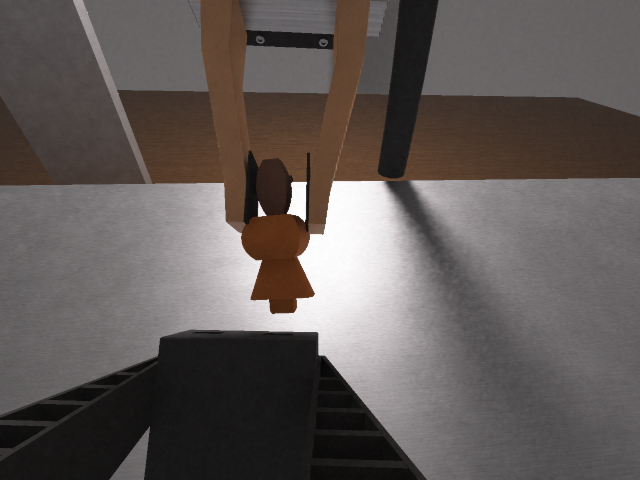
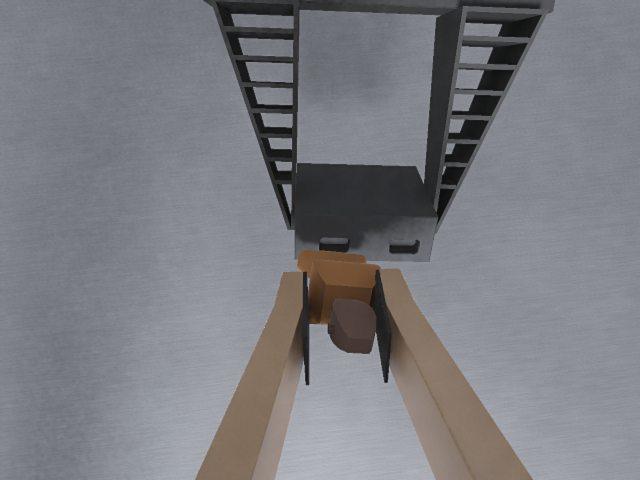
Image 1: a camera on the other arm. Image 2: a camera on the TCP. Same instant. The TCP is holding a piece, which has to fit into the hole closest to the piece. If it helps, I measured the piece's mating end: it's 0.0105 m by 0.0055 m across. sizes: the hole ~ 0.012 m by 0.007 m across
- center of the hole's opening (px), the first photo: (277, 333)
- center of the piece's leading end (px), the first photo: (283, 311)
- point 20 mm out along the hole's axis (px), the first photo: (280, 284)
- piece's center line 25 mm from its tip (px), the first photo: (279, 251)
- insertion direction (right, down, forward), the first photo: [-0.02, 0.98, -0.18]
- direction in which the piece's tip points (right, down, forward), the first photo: [0.07, 1.00, 0.03]
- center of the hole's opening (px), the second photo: (334, 245)
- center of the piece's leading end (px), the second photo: (330, 257)
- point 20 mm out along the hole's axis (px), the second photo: (336, 275)
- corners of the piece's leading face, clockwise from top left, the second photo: (319, 250), (342, 252), (340, 263), (317, 261)
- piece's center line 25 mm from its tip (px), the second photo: (339, 285)
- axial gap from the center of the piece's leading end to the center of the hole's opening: 8.9 mm
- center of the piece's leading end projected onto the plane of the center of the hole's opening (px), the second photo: (329, 244)
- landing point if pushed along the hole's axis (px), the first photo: (283, 334)
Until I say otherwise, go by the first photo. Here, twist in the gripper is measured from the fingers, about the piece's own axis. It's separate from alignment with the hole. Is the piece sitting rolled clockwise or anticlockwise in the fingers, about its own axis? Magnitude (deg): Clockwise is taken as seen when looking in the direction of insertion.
10 degrees clockwise
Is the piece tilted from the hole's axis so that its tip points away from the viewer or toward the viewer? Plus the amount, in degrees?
11 degrees away
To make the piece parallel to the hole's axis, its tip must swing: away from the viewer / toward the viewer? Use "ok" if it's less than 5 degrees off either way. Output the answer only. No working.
toward
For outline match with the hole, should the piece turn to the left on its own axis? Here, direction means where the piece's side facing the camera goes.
no
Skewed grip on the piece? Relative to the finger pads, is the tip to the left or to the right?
right
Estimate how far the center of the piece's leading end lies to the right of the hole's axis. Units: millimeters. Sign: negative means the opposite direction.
2.1
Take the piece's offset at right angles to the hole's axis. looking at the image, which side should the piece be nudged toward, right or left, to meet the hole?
left
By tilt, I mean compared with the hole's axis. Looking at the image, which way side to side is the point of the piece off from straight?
Right
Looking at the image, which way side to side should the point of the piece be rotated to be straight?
Left
